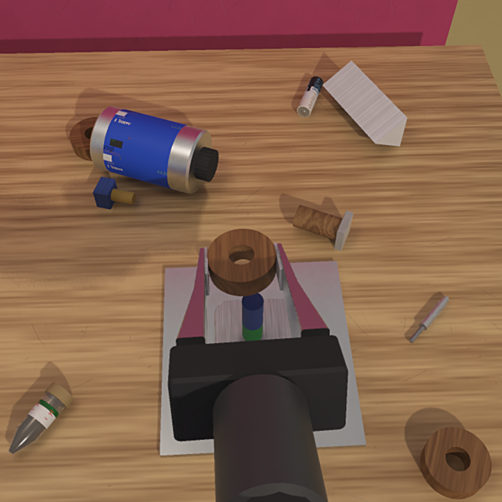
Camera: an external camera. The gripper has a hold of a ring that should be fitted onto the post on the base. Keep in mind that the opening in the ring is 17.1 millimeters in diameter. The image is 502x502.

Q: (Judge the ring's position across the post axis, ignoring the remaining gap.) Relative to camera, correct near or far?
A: Near
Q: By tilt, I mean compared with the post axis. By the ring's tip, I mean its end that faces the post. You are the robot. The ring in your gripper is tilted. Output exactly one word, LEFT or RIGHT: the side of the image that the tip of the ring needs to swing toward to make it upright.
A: LEFT
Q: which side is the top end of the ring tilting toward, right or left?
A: left
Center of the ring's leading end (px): [242, 269]
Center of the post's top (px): [252, 301]
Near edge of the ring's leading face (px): [242, 296]
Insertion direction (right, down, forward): [0.00, 0.59, 0.81]
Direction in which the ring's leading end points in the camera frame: [0.05, 0.64, 0.77]
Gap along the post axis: 35.3 mm
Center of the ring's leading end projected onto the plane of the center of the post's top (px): [243, 296]
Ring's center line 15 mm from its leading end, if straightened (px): [242, 256]
